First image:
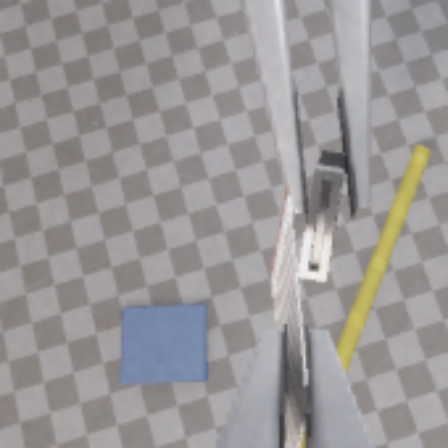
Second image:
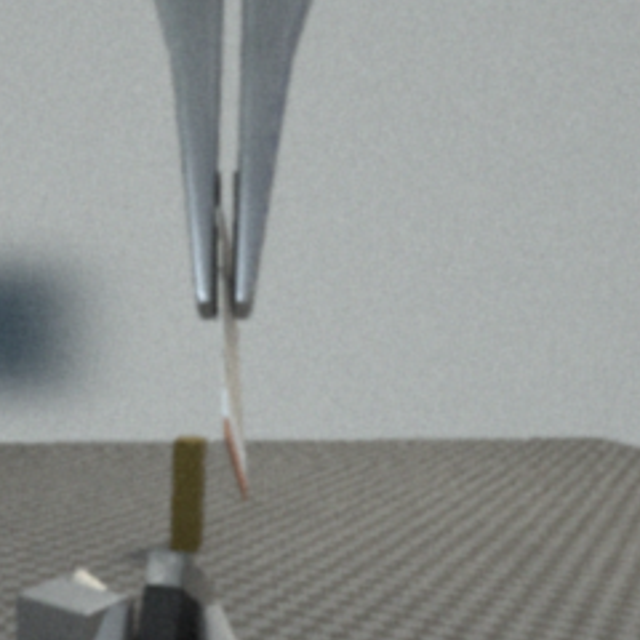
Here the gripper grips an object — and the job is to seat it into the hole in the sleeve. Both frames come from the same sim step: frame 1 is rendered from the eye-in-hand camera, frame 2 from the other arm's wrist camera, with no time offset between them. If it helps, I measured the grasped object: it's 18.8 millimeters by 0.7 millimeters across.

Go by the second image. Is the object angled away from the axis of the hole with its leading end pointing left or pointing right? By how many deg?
right, 7°

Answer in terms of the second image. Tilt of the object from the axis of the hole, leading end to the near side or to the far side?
near side

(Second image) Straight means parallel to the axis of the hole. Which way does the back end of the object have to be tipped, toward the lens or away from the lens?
Toward the lens

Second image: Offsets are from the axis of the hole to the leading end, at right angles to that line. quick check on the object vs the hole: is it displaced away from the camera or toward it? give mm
toward the camera, 4.1 mm

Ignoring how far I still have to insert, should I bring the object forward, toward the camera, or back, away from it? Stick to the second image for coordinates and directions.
I should bring it back.

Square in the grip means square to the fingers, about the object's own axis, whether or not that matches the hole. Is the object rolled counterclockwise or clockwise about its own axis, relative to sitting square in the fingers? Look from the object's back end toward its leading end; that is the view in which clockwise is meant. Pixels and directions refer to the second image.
clockwise
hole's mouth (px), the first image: [320, 225]
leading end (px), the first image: [280, 227]
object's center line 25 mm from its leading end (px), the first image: [285, 303]
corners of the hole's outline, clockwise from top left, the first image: [322, 179], [331, 181], [317, 271], [308, 269]
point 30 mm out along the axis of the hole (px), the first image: [308, 267]
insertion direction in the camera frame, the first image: [0.14, -0.13, 0.98]
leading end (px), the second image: [236, 471]
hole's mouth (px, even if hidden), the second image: [183, 569]
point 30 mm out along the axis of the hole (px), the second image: [207, 399]
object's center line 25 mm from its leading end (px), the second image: [231, 357]
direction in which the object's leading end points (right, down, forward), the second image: [-0.02, 0.78, -0.62]
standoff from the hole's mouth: 16.5 mm
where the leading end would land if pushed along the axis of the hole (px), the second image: [224, 570]
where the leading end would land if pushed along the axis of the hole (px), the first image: [289, 208]

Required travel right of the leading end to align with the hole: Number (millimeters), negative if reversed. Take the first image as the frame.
6.7

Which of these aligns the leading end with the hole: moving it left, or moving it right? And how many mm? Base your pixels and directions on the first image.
right, 6.7 mm
